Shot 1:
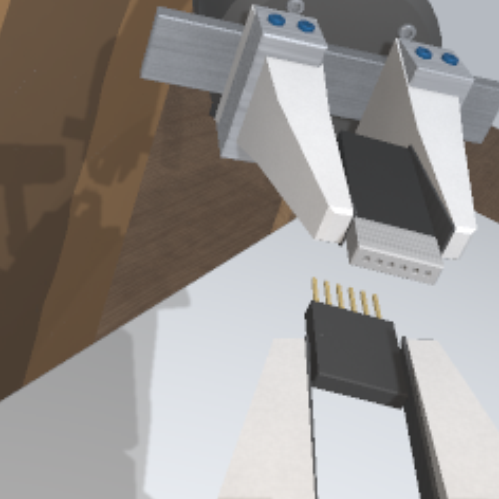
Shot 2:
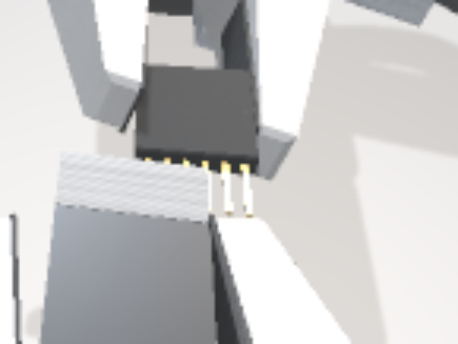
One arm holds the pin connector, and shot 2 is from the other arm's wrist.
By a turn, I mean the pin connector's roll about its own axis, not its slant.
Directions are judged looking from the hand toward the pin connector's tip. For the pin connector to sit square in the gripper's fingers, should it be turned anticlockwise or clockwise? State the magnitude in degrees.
anticlockwise, 19°
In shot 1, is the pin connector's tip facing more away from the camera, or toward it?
away
